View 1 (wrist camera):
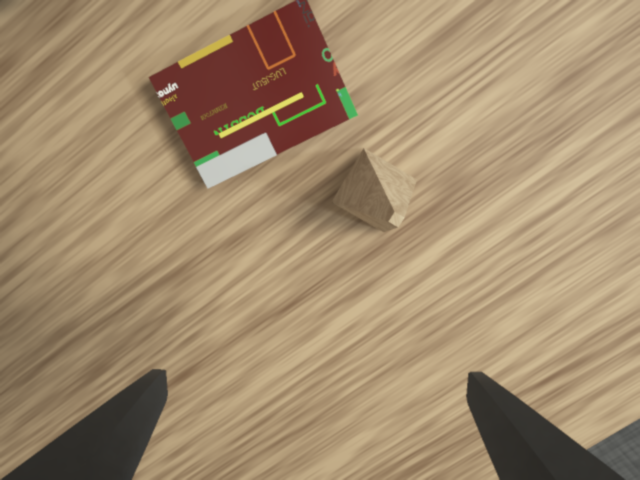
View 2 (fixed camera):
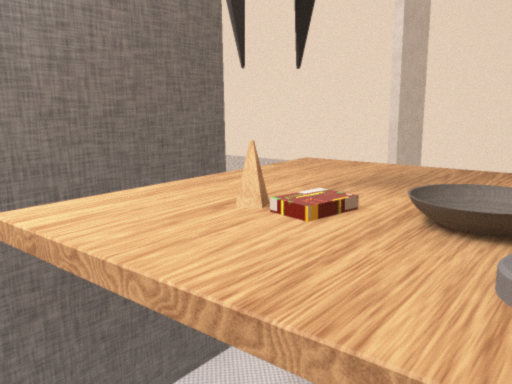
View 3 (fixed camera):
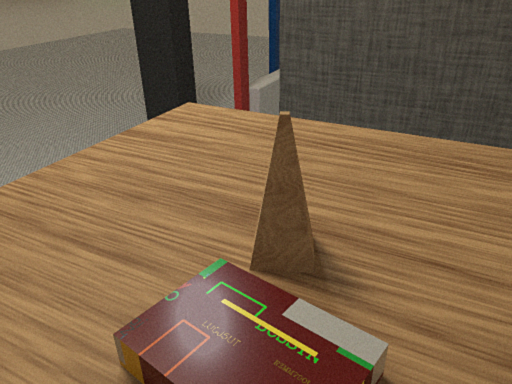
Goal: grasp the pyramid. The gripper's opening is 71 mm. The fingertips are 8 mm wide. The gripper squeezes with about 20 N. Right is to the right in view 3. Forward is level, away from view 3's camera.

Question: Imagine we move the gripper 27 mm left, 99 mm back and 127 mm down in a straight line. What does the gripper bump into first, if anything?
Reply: Nothing
